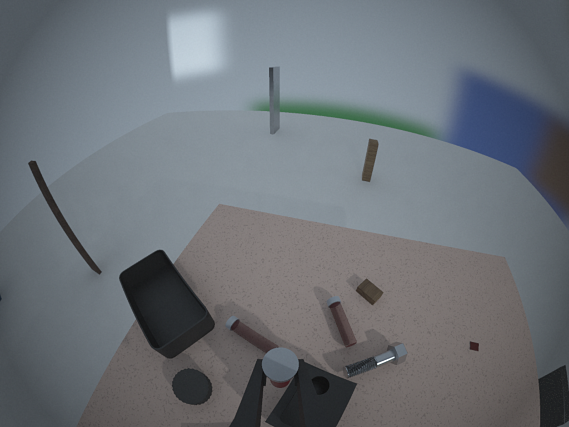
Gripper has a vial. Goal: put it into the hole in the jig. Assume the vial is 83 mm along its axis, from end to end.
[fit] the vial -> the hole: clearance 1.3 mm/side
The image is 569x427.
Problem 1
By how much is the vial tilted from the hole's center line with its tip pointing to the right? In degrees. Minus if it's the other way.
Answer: 0
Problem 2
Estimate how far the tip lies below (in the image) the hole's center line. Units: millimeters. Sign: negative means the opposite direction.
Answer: -6.0
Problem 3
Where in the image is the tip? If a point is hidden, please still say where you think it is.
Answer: [280, 379]
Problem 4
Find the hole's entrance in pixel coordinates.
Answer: [319, 385]
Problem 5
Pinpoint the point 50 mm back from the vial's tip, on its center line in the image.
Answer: [280, 371]
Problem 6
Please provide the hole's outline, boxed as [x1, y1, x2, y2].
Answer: [308, 376, 329, 394]
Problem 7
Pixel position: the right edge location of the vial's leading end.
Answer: [289, 378]
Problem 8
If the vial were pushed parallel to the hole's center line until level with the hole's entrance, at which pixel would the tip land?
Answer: [280, 381]
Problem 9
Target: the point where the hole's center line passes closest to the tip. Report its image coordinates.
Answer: [322, 382]
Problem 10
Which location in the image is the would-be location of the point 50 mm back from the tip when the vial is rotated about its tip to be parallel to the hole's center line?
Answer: [280, 370]
